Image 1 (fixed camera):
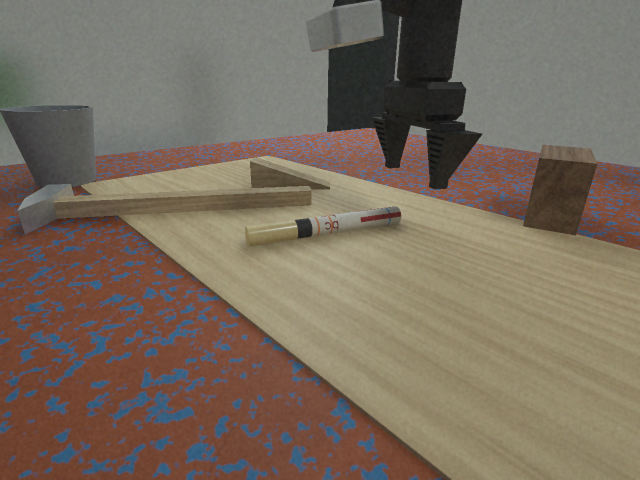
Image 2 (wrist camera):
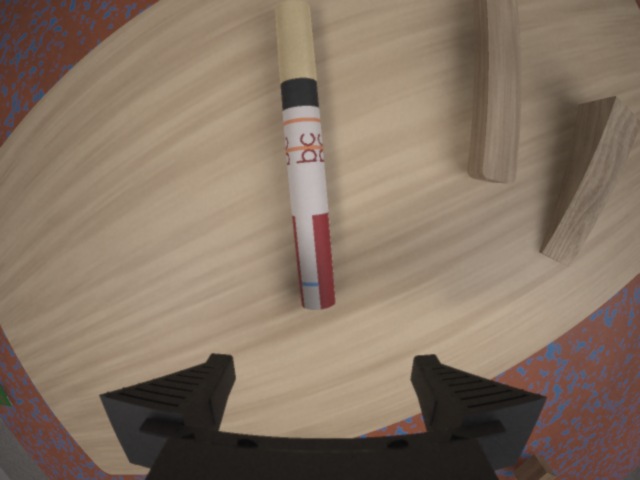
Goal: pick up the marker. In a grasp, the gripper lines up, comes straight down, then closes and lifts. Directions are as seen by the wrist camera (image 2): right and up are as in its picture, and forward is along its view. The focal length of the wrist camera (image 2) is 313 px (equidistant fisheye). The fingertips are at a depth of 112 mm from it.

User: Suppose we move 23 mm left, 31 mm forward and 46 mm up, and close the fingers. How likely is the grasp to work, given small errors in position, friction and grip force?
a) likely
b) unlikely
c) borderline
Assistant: a

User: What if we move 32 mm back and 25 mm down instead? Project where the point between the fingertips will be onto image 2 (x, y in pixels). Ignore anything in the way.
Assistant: (323, 474)

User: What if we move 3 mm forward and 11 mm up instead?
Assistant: (323, 342)
